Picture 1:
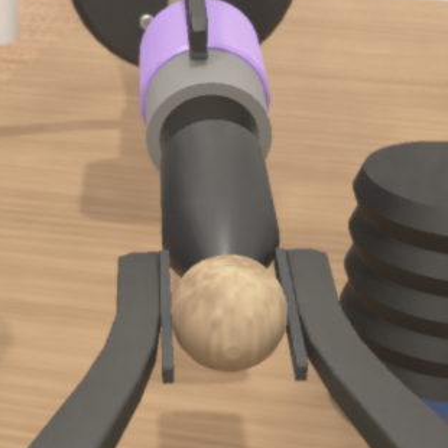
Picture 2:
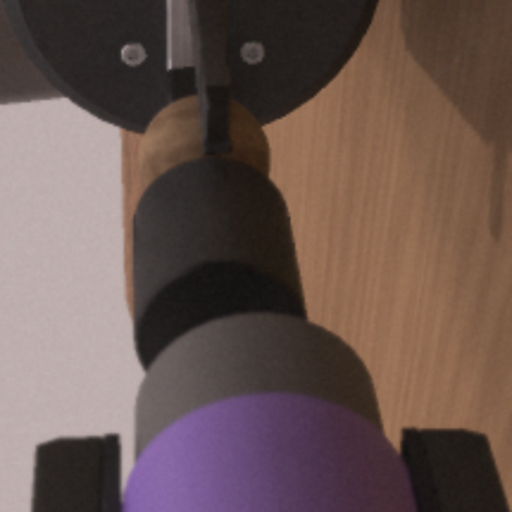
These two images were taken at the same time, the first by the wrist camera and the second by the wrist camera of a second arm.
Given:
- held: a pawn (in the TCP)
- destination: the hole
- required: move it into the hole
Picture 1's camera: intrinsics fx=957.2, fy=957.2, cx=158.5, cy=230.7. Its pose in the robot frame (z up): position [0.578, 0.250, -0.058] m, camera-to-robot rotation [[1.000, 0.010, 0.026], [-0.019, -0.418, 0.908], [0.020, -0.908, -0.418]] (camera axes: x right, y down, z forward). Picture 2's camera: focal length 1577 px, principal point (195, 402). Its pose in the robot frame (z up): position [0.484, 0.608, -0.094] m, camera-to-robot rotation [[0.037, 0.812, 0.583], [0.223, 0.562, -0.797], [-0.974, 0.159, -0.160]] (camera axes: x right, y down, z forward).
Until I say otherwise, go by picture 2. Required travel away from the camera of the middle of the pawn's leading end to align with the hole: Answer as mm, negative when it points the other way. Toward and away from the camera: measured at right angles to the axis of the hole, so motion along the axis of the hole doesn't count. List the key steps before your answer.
Picture 2: leading end at (221, 338), hole at (255, 415)
Picture 1: leading end at (212, 164), hole at (209, 139)
Let g be the gap along the axis, d the offset away from picture 2's camera, and s the offset to the right in picture 2
s ≈ -3.2 mm
In picture 2 it looks 10.3 mm out along the axis: 0.59 g - 0.81 d - 0.01 s = 10.3
In picture 1 it looks 0.0 mm across the axis (right is positive): 0.98 d - 0.21 s = 0.0
Solving: g = 16.5 mm, d = -0.7 mm
Final answer: 0.7

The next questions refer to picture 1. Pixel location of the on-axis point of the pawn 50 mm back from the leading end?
(229, 316)

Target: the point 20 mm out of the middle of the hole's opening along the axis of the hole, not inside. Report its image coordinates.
(214, 186)

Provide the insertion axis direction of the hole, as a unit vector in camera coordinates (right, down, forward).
[-0.02, -0.58, 0.81]

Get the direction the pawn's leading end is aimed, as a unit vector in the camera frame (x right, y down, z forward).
[-0.01, -0.58, 0.82]

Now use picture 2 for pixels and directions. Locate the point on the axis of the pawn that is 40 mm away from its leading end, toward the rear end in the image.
(207, 190)

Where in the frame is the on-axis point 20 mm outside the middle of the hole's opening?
(245, 325)

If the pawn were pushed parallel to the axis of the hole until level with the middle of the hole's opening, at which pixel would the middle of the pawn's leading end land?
(228, 414)

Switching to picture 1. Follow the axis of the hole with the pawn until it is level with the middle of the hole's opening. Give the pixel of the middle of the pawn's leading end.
(207, 127)
